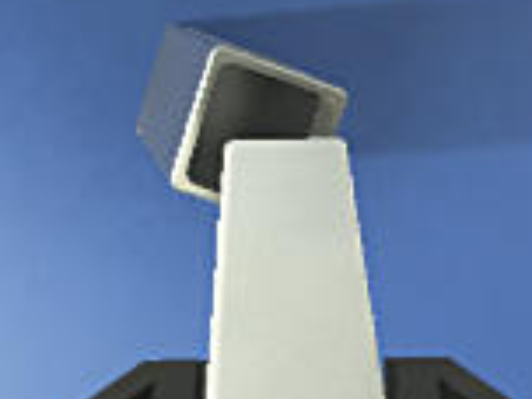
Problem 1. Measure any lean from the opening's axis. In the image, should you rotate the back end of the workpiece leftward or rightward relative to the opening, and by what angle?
Rightward, 10°
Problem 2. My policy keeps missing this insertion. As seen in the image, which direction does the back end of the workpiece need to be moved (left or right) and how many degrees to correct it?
Right, 10 degrees
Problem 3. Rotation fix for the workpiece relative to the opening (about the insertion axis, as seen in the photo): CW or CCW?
CW
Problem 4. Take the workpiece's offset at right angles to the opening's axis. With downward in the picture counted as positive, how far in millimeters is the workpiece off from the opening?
+5 mm
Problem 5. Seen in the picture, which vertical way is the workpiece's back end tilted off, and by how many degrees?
Down, 12°
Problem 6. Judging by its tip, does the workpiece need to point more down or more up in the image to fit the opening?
down
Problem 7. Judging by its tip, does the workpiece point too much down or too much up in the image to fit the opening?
up
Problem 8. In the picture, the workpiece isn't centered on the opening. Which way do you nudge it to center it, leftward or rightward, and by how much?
Leftward, 2 mm
